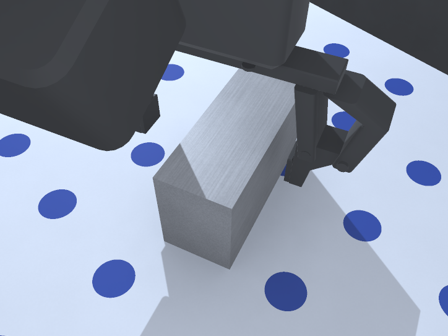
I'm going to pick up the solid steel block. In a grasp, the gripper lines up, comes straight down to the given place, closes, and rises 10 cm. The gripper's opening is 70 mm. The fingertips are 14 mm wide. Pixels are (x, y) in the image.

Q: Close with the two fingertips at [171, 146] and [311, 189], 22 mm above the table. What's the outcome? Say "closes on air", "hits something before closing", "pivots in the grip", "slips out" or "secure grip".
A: secure grip
